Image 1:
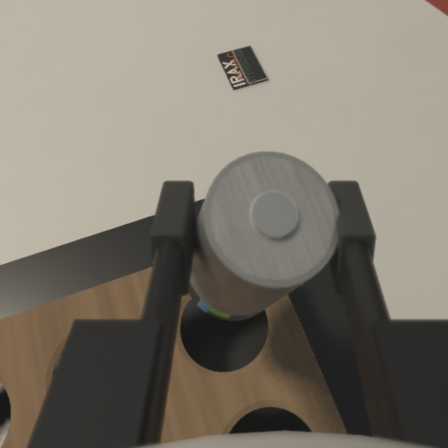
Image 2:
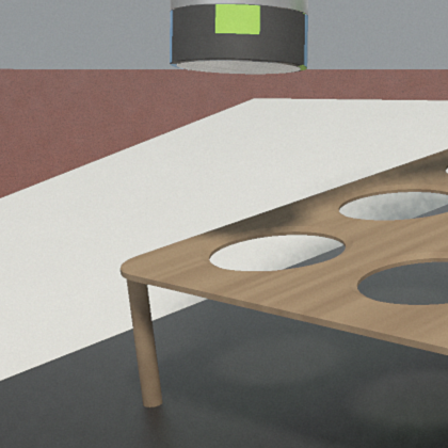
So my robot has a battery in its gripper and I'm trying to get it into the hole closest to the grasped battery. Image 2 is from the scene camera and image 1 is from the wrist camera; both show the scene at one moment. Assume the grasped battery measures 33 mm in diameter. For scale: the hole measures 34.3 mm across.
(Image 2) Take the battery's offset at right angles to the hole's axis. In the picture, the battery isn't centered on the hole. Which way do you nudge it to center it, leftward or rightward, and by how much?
Rightward, 5.1 mm

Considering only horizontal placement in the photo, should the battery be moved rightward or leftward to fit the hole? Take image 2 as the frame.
It should be moved rightward.

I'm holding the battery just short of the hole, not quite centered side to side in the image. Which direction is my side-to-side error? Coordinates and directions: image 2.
Leftward.

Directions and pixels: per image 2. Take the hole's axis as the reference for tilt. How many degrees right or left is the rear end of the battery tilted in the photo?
6° right.

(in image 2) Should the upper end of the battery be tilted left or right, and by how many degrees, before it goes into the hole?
Left, 6 degrees

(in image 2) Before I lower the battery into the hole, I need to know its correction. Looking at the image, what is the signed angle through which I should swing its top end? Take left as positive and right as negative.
6°

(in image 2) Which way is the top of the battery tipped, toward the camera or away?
away

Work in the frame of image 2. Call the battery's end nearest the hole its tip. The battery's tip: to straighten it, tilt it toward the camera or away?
Away, by 14°.

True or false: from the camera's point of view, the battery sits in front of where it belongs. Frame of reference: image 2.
False

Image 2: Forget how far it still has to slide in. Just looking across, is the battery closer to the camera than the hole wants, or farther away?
farther away
